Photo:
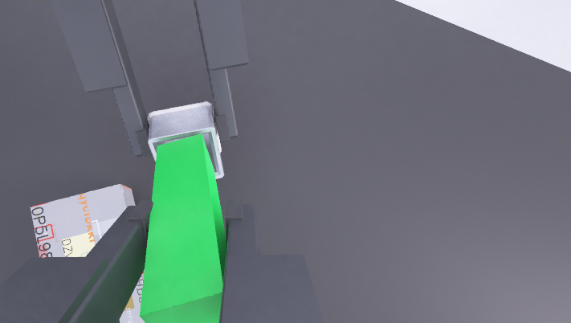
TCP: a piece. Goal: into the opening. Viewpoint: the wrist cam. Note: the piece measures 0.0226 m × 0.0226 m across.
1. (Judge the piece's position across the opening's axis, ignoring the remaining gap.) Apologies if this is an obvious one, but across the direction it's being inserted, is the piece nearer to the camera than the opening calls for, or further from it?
nearer
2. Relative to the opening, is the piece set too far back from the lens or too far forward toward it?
Too far forward toward the lens, 3.6 mm.
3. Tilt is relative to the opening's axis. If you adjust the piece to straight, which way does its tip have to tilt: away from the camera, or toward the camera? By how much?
Toward the camera, 5 degrees
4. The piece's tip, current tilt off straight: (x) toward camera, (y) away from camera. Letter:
y
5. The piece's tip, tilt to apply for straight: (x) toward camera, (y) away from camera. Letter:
x
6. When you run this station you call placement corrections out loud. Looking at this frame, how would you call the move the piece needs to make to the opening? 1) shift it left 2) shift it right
2
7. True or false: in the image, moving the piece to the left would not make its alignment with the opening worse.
False
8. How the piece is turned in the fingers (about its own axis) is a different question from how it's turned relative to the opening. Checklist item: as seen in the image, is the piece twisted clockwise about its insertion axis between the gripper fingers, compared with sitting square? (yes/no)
No
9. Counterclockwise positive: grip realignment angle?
-11°
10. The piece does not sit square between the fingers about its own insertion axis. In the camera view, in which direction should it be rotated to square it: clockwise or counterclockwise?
Clockwise
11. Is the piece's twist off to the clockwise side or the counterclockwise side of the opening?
counterclockwise
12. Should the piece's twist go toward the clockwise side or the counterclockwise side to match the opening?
clockwise
